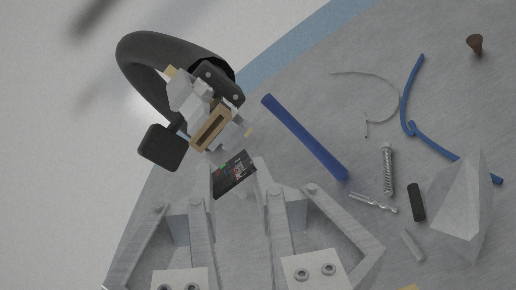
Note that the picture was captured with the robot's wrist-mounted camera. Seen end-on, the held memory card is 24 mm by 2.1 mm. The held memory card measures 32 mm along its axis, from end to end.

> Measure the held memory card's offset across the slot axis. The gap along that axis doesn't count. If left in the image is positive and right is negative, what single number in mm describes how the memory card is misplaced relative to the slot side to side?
-12.5 mm

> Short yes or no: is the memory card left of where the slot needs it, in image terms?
No

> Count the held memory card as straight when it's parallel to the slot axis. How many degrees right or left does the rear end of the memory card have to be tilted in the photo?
4° left.

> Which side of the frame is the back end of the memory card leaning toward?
Right

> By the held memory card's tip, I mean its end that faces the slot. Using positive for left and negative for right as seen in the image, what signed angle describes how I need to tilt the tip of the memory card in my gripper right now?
-4°

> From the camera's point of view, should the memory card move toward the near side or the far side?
Toward the near side.

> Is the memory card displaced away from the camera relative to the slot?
Yes

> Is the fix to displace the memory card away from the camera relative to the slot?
No

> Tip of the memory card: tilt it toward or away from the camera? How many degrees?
Toward, 7°

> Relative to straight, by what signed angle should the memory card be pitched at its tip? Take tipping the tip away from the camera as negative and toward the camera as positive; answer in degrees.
+7°

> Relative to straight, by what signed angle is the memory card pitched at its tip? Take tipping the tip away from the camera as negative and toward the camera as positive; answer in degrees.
-7°

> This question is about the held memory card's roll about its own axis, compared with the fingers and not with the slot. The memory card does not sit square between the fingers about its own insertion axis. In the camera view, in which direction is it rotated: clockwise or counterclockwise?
Counterclockwise

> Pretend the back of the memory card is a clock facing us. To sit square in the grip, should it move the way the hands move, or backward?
It should move the way the hands move, 30°.

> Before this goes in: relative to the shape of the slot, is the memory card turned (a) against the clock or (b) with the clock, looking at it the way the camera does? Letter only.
b

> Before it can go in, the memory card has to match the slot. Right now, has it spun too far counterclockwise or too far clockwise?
clockwise

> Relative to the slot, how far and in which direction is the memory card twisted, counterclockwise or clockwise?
It's twisted 14° clockwise.
